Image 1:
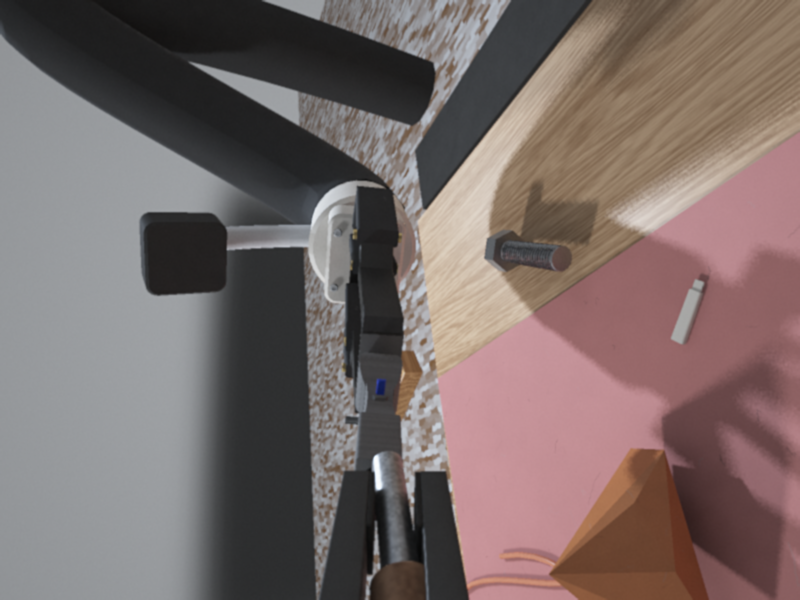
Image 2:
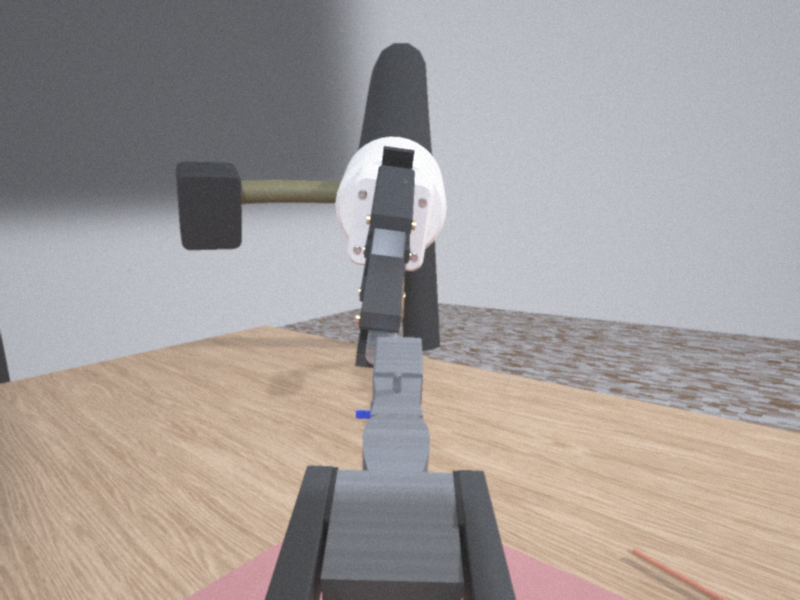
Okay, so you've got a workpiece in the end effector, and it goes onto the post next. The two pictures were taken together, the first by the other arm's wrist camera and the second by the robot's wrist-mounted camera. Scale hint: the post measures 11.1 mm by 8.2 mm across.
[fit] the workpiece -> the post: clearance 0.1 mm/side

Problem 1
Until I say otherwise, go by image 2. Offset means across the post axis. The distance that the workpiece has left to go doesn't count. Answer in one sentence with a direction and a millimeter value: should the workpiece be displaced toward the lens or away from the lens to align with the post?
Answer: It should be displaced 2.3 mm away from the lens.

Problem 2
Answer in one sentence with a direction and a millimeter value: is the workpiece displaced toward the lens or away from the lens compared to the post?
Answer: It is displaced 2.3 mm toward the lens.

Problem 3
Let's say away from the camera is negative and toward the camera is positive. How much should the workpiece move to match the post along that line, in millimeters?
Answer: -2.3 mm

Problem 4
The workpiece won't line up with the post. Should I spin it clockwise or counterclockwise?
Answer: Spin it 6.0° clockwise.

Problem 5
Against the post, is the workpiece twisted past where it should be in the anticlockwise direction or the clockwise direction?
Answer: anticlockwise

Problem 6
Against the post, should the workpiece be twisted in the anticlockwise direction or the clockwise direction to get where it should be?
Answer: clockwise

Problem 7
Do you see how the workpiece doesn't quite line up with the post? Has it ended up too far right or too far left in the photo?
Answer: It's ended up too far right.

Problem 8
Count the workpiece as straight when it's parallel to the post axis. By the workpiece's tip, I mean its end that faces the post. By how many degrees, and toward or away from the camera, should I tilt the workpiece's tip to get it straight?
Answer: 4.5 degrees, away from the camera.

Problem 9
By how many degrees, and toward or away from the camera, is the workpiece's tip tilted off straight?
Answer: 4.5 degrees, toward the camera.
